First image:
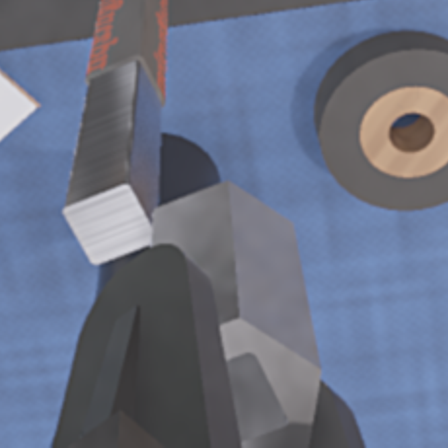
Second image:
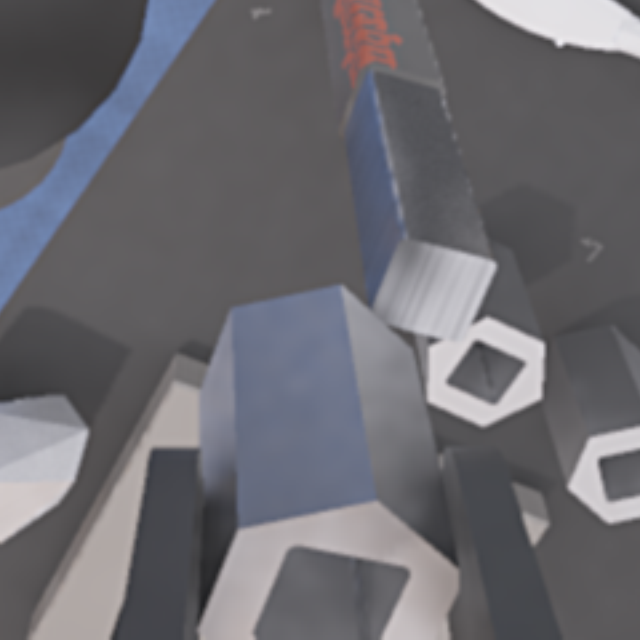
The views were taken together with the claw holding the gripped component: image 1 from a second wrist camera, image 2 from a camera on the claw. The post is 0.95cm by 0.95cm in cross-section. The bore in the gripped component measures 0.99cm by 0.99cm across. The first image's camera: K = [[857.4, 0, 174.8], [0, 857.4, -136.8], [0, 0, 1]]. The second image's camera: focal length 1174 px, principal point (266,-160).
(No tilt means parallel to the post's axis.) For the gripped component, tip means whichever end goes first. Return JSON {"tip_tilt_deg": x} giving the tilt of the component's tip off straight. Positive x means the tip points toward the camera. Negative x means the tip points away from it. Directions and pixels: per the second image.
{"tip_tilt_deg": 2}

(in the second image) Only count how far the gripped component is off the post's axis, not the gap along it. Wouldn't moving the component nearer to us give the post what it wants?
Yes

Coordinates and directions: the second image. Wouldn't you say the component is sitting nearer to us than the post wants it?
No

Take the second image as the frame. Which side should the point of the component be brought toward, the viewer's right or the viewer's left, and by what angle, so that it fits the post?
The viewer's right, 2°

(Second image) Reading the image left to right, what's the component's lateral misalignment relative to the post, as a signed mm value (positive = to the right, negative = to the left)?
-12.9 mm

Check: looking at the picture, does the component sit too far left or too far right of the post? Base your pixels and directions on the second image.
Too far left

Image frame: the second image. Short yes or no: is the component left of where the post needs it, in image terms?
Yes
